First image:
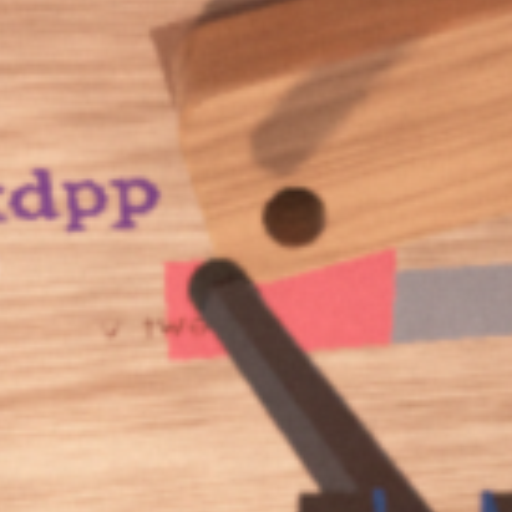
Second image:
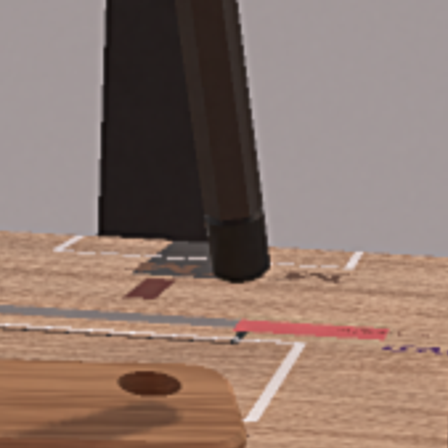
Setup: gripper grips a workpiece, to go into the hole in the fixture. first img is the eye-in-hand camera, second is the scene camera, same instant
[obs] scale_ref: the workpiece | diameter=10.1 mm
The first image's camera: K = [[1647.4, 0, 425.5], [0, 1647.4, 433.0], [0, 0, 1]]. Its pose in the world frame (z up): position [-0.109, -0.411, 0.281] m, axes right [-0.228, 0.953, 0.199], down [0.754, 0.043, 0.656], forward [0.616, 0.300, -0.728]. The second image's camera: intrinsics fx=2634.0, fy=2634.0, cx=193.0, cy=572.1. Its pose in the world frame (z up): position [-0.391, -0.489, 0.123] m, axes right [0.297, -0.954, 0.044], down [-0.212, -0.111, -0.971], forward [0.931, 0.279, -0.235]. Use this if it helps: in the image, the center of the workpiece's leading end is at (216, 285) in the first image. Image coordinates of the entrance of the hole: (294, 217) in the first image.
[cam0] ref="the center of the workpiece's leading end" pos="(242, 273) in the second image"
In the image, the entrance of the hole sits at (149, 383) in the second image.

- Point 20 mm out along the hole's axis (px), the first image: (304, 262)
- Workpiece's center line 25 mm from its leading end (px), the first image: (255, 338)
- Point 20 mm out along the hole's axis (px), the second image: (157, 276)
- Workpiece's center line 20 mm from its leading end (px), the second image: (227, 164)
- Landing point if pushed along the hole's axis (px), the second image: (232, 387)
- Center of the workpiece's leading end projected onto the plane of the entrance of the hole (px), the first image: (211, 236)

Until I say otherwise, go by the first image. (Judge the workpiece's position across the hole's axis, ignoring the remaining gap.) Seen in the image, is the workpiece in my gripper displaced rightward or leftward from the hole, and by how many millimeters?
Leftward, 14.6 mm

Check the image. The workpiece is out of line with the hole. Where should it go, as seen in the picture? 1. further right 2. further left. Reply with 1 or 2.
1

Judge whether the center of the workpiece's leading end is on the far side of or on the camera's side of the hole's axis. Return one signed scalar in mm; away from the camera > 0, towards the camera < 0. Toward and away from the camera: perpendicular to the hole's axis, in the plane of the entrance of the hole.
1.2

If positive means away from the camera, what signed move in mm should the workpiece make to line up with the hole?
-1.2 mm

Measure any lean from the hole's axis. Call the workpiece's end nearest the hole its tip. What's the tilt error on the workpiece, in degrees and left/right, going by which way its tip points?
11.6° left

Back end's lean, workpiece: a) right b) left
a

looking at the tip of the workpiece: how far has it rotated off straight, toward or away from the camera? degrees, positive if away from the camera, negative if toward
+3.0°

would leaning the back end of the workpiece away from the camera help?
yes

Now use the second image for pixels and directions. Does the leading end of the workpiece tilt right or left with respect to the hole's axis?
Right

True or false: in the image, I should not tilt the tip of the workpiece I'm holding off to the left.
False
